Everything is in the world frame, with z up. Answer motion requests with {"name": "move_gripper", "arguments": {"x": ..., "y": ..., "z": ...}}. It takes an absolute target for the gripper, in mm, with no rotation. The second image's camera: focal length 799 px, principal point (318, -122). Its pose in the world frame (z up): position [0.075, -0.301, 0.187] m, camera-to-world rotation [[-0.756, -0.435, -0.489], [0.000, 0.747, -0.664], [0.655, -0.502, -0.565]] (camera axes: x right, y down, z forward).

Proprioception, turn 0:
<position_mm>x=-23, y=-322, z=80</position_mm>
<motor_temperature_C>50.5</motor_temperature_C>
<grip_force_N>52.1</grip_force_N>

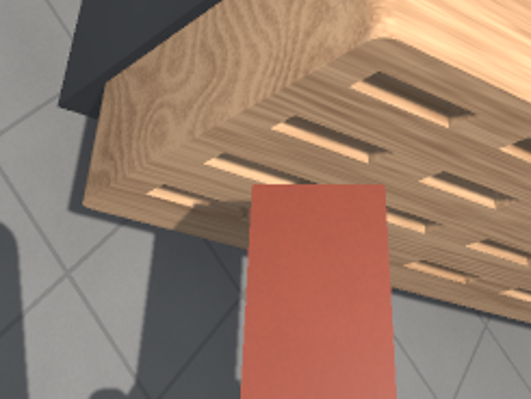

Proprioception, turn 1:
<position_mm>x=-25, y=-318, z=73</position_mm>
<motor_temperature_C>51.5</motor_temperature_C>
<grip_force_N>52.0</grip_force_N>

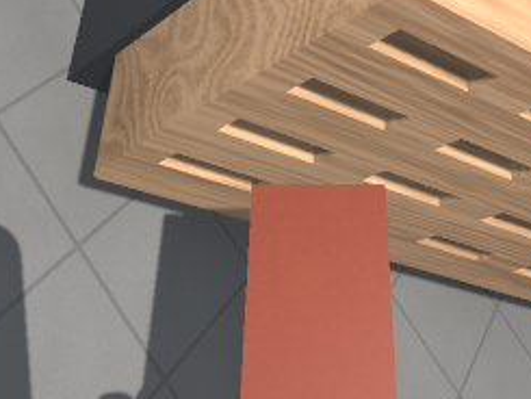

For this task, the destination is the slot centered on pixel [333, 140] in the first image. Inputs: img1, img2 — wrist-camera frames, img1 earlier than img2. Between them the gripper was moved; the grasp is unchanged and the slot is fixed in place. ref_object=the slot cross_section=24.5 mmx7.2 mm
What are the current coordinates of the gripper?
x=-25, y=-318, z=73
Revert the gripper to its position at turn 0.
{"name": "move_gripper", "arguments": {"x": -23, "y": -322, "z": 80}}
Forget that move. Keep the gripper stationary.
{"name": "move_gripper", "arguments": {"x": -25, "y": -318, "z": 73}}
